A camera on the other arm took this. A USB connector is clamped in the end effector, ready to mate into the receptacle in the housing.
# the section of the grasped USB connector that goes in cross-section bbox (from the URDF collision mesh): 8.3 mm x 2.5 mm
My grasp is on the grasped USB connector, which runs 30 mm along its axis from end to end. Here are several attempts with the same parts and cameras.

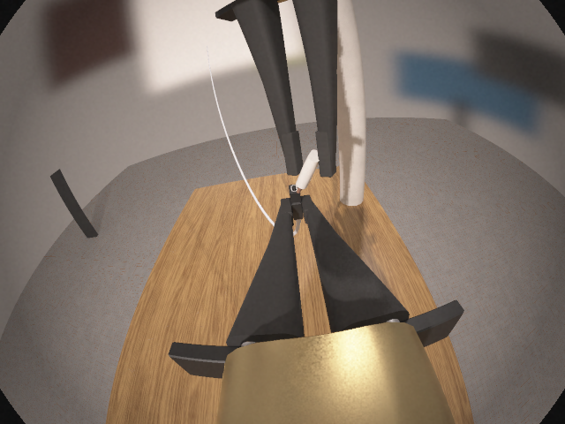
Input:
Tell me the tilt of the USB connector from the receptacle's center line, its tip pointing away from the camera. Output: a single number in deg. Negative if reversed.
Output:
22
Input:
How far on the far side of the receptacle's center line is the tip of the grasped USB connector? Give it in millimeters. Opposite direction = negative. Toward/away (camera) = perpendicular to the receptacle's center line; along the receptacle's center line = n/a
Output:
-8
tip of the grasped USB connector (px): (299, 189)
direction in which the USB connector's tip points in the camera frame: [-0.23, 0.57, 0.79]

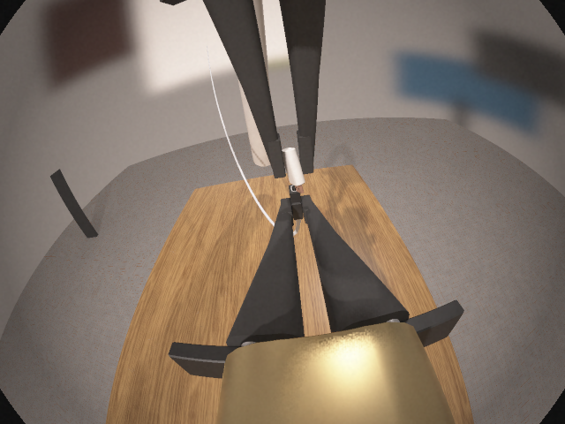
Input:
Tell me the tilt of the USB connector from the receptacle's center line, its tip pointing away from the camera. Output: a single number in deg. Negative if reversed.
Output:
-4
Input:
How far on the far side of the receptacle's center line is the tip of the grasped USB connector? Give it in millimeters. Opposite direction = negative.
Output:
-8
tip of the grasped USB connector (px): (300, 191)
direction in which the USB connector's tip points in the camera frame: [0.29, 0.84, 0.46]

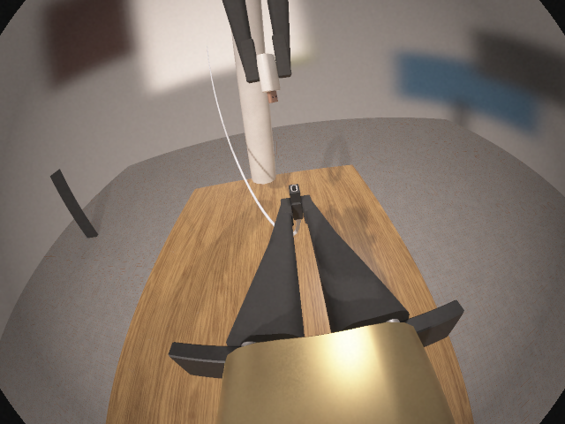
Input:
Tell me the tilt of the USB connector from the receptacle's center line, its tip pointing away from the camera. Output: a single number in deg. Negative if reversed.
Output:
-1
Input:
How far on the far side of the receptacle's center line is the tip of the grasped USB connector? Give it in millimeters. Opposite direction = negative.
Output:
-4
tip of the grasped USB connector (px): (273, 102)
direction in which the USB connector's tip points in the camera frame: [0.15, 0.83, 0.53]

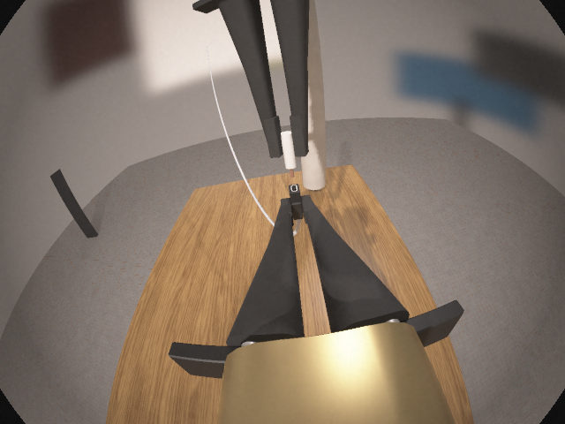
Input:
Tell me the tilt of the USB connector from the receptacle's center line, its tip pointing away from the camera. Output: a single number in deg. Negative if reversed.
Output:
0
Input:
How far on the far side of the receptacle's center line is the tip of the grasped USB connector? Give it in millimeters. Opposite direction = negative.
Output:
0
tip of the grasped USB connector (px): (292, 175)
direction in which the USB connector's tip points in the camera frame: [0.15, 0.83, 0.53]

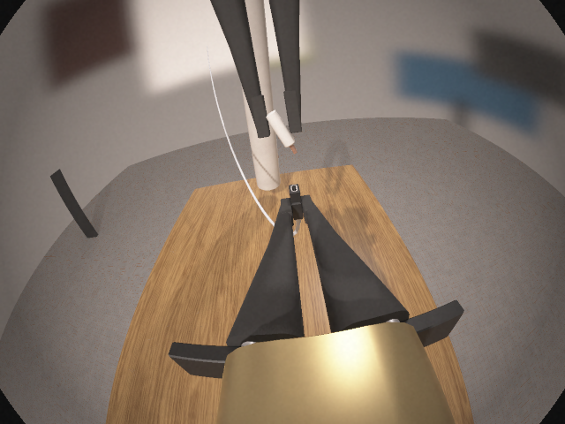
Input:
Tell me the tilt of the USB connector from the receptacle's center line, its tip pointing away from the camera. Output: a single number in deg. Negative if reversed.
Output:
3
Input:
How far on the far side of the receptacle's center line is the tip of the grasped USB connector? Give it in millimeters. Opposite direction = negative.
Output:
0
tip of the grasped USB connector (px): (295, 151)
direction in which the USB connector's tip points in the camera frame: [0.52, 0.69, 0.51]

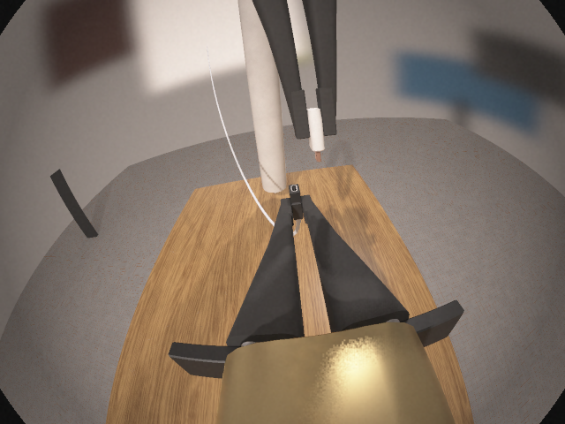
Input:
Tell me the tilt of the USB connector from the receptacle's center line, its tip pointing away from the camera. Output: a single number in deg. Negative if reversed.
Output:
0
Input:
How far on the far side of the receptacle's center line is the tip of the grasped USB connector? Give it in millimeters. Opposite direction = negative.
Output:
-16
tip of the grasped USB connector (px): (318, 159)
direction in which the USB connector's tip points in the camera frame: [0.15, 0.83, 0.54]

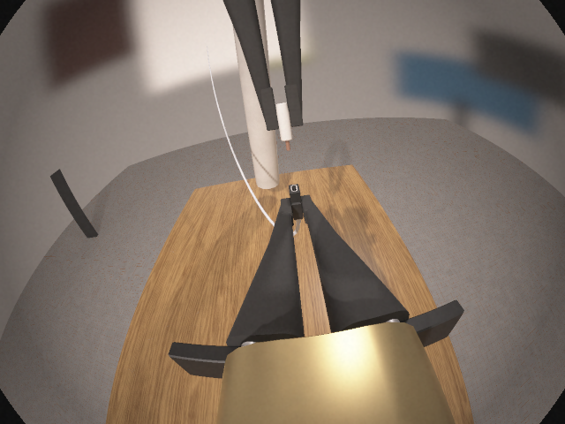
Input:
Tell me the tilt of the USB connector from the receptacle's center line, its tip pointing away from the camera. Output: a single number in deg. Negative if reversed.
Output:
0
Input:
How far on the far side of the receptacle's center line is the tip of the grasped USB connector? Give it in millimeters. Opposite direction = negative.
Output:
0
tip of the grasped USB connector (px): (288, 148)
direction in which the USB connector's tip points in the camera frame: [0.15, 0.83, 0.54]

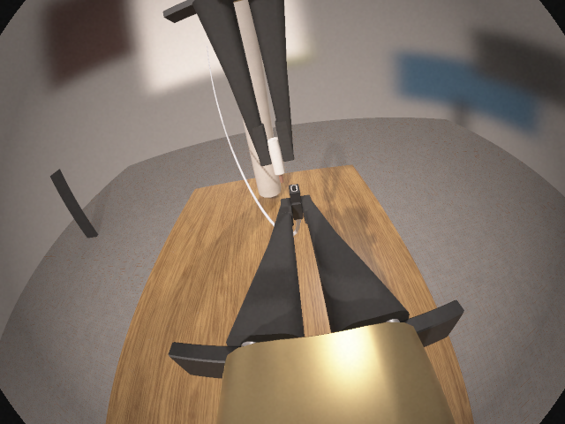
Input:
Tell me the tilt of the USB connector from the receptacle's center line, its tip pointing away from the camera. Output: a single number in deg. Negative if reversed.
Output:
0
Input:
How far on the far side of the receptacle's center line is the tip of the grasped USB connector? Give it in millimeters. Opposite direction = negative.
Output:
0
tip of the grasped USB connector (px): (281, 180)
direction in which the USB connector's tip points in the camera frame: [0.20, 0.82, 0.54]
